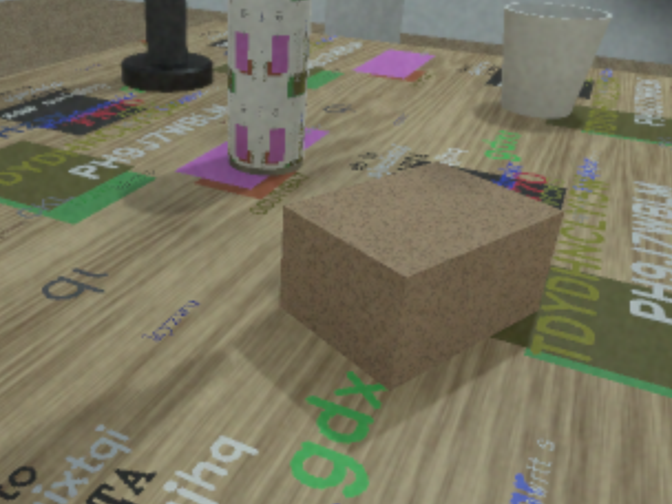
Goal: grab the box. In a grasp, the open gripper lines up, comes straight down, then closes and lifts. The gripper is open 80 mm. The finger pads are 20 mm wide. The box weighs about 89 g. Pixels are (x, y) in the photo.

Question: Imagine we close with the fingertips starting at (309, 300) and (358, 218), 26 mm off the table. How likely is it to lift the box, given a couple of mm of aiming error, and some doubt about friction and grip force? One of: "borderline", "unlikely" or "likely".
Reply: unlikely
